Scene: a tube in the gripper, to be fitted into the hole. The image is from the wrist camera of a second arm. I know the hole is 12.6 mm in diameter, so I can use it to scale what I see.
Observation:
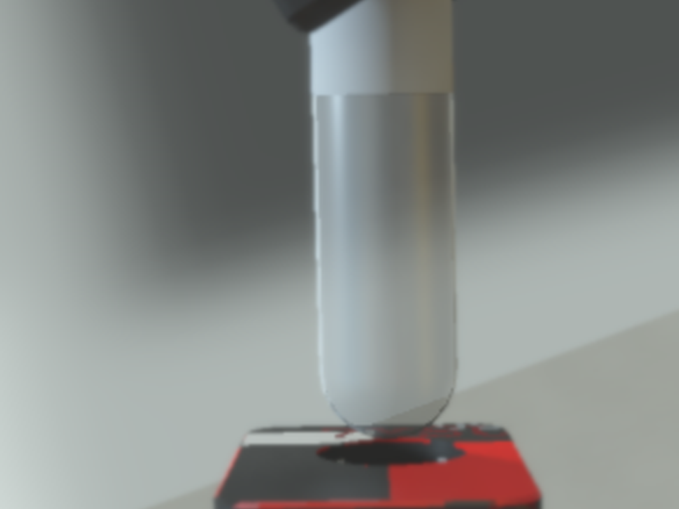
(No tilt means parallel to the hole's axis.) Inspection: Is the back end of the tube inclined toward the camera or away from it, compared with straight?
The back end is inclined 2.6° toward the camera.
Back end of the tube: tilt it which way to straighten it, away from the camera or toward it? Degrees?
Away from the camera, 2.6°
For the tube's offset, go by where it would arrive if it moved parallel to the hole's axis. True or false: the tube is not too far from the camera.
True
